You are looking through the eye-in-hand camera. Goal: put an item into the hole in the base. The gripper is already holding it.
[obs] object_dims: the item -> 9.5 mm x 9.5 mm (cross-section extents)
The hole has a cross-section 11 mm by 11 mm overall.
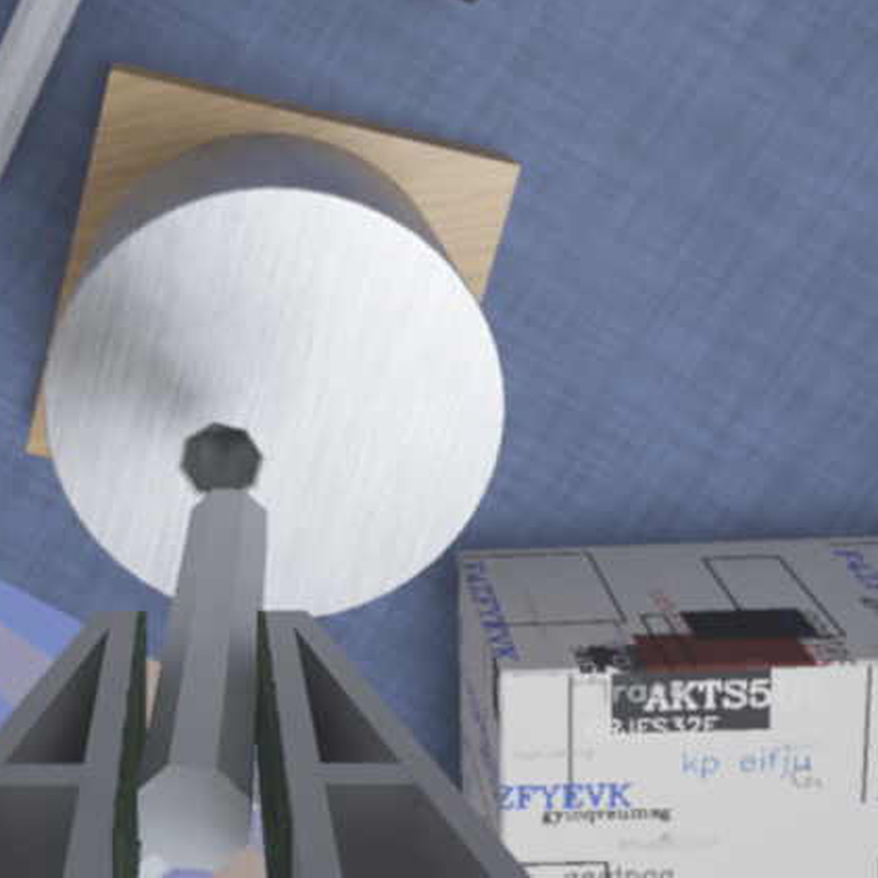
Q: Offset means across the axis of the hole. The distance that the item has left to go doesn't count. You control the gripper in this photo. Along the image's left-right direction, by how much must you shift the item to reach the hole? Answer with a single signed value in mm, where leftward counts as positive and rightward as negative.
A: +1.4 mm

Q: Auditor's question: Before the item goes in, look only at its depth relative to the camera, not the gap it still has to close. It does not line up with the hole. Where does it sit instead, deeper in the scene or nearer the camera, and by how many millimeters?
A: Nearer the camera, 5.5 mm

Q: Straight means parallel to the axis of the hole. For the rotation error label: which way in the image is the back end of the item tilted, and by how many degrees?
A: Left, 3°
